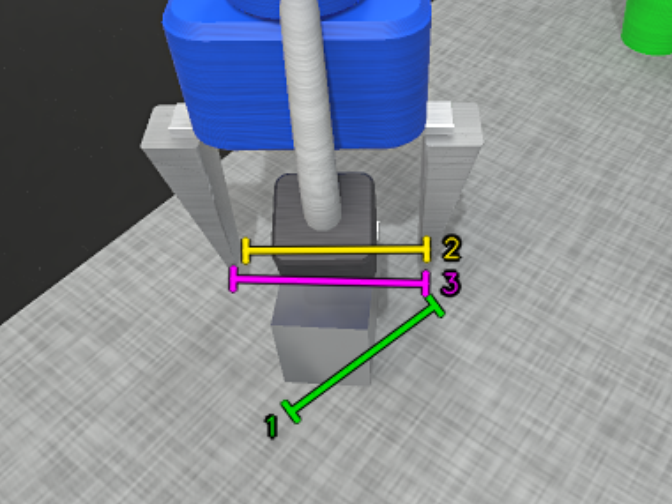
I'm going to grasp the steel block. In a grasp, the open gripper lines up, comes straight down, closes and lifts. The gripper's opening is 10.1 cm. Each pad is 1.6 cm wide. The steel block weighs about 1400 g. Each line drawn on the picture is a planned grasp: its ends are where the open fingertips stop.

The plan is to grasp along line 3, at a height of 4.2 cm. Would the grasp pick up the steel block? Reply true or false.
true
